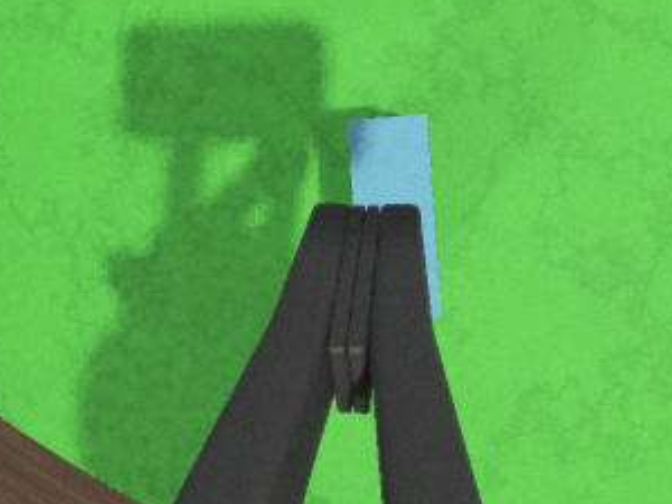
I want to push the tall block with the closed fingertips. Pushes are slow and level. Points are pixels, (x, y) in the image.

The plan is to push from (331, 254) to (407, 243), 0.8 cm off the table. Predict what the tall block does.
It slides, and turns counterclockwise by about 30° (seen from above).
